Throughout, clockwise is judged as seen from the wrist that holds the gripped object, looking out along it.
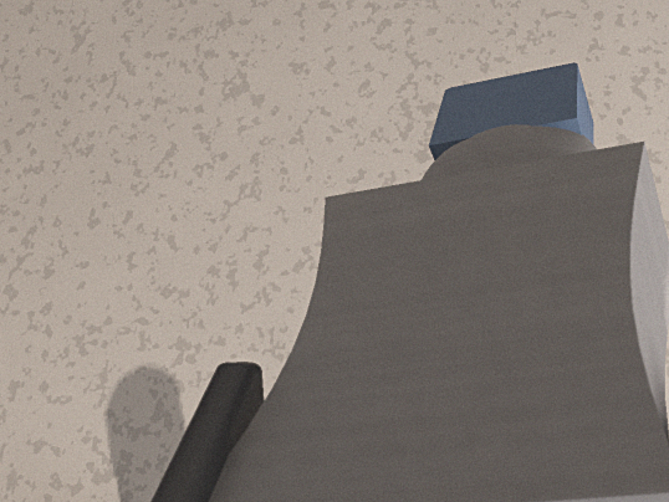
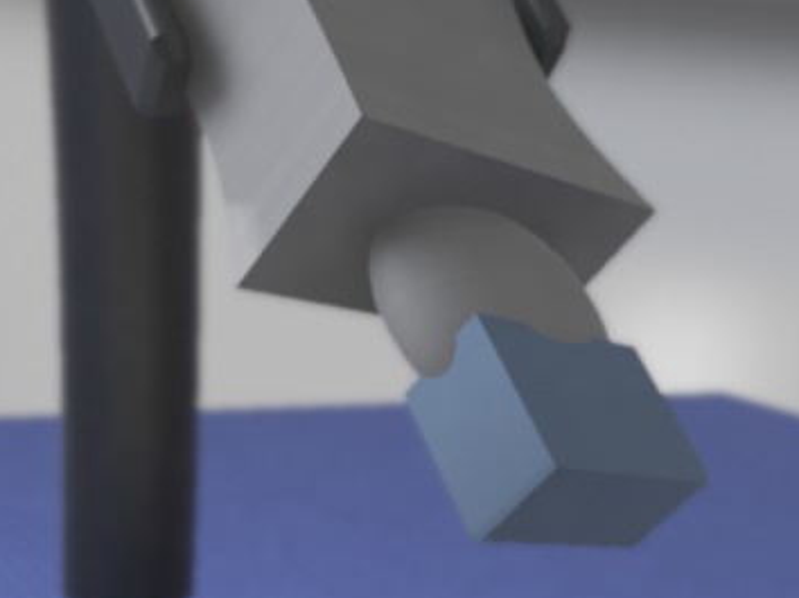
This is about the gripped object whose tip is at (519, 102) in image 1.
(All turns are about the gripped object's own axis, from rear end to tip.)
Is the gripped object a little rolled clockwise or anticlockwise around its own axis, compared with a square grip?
Anticlockwise
